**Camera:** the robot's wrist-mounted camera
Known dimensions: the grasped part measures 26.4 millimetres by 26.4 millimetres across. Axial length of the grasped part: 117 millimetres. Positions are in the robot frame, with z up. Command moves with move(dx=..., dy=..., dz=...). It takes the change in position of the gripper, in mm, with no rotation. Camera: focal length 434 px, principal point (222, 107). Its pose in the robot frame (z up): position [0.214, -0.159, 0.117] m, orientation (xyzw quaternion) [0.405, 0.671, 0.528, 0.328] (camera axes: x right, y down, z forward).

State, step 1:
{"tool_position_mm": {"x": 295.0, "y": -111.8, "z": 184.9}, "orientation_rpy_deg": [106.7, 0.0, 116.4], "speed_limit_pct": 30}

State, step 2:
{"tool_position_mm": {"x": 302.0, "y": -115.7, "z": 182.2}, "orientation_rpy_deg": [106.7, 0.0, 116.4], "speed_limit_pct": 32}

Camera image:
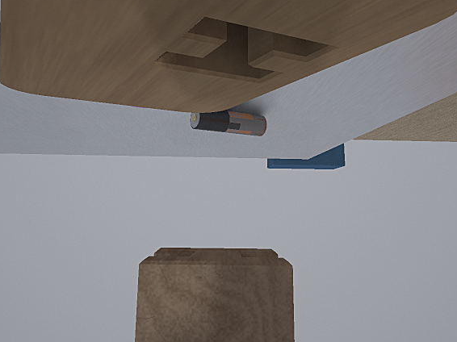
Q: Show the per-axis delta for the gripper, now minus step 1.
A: {"x": 7.0, "y": -3.9, "z": -2.7}
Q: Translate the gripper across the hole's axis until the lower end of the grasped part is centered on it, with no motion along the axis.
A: move(dx=-8.5, dy=0.1, dz=0.0)
